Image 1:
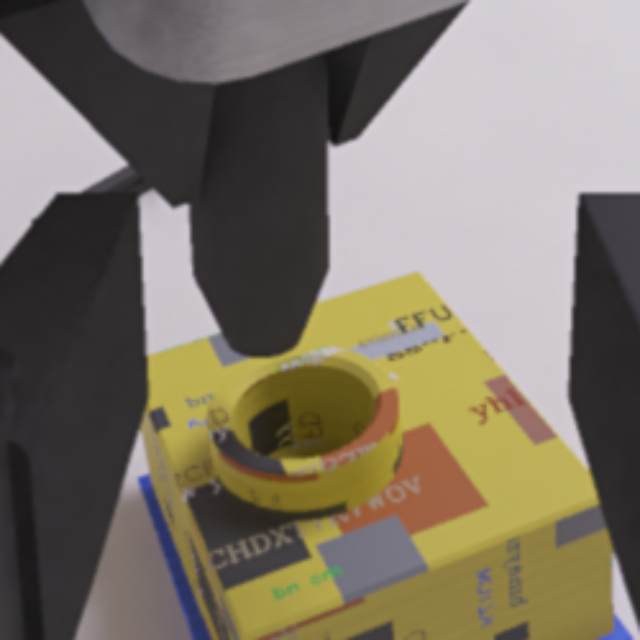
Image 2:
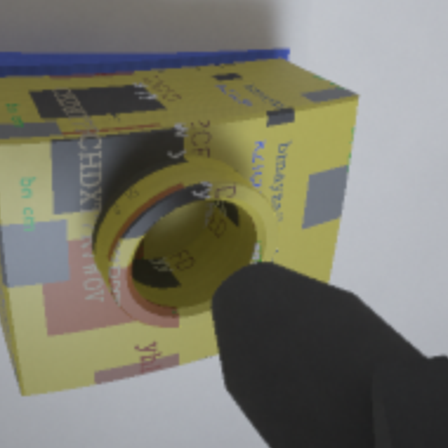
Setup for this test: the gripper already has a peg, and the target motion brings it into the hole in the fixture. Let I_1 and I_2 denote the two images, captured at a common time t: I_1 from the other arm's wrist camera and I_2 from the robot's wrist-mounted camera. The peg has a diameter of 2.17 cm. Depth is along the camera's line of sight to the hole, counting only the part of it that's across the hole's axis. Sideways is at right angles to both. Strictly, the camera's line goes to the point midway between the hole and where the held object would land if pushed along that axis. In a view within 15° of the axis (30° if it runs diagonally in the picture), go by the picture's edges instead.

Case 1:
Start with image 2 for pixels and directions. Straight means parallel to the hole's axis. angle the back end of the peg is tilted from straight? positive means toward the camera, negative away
-5°

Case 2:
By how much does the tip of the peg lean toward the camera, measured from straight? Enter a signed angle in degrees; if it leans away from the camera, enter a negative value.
5°

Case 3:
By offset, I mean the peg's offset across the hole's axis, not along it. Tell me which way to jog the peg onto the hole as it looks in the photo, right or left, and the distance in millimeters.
Left, 2.5 millimeters

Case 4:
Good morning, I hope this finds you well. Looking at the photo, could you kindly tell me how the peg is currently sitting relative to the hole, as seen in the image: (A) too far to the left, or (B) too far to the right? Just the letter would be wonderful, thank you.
B

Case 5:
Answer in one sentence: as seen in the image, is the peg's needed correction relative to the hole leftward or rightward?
Its needed correction is leftward.

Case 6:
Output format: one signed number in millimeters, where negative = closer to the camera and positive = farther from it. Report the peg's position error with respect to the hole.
-4.3

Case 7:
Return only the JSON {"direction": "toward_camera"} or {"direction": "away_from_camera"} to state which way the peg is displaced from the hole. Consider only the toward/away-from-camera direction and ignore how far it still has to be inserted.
{"direction": "toward_camera"}
